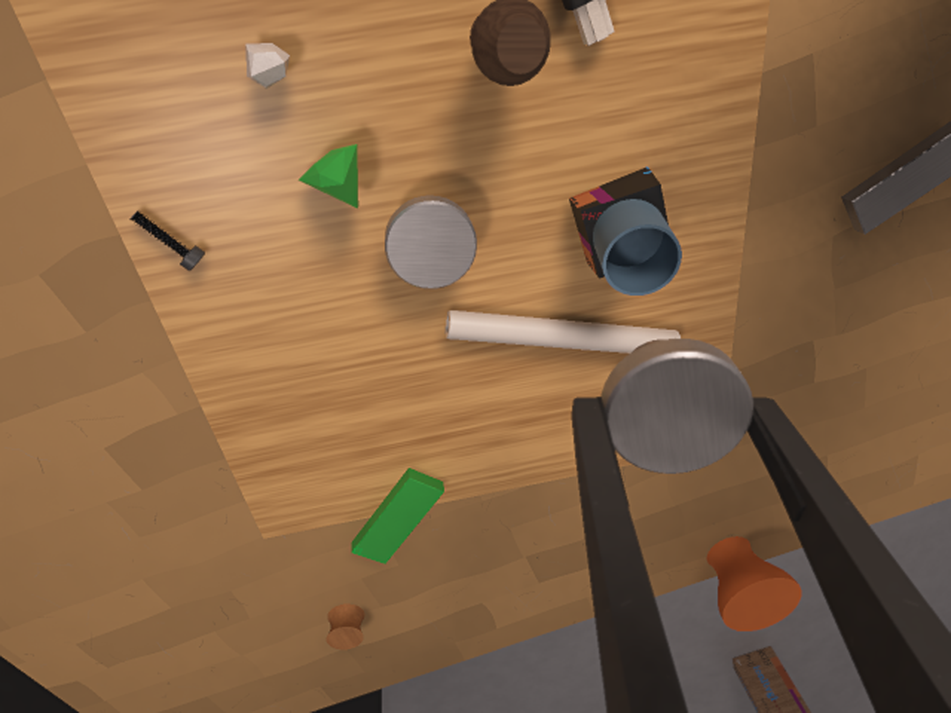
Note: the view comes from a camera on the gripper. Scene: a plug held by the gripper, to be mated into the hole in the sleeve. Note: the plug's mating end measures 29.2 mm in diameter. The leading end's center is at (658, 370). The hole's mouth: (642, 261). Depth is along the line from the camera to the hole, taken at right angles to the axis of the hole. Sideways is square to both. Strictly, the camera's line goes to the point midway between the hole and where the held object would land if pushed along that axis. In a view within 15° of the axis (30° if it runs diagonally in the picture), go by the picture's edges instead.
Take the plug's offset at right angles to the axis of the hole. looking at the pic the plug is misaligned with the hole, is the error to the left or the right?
to the left

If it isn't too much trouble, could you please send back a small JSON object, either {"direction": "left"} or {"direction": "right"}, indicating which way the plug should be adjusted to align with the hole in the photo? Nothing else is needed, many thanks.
{"direction": "right"}

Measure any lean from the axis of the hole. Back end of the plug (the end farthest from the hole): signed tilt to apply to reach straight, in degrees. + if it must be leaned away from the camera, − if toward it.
7°

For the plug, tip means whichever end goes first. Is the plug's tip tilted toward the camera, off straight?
No.

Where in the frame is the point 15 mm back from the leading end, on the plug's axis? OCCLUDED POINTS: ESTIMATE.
(668, 395)

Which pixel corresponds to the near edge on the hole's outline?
(629, 231)

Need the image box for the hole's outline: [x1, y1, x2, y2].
[606, 227, 678, 292]

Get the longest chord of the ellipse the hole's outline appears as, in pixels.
75

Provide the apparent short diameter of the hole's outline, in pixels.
62

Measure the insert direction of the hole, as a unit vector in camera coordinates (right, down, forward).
[0.02, -0.56, 0.83]

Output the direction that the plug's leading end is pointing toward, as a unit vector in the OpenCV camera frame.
[0.06, -0.46, 0.88]

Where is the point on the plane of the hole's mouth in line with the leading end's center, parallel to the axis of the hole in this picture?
(616, 266)
